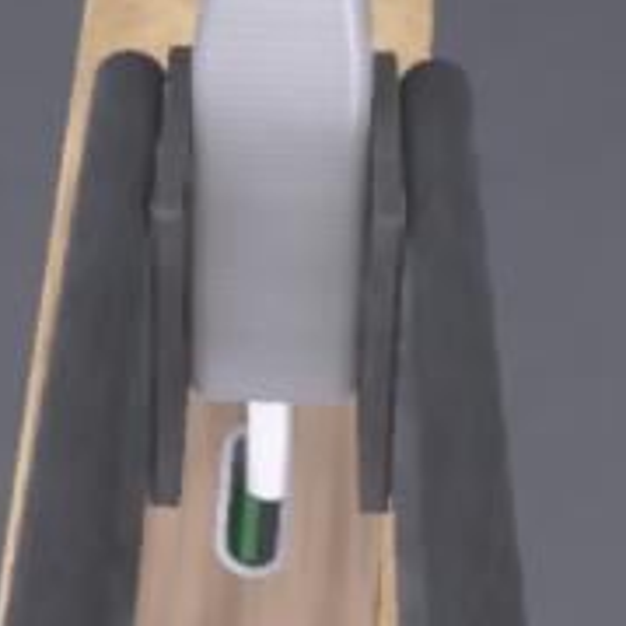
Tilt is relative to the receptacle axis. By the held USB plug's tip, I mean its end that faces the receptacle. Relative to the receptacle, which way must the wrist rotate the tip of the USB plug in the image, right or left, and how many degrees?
Left, 17 degrees
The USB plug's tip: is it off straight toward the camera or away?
Toward, by 18°.
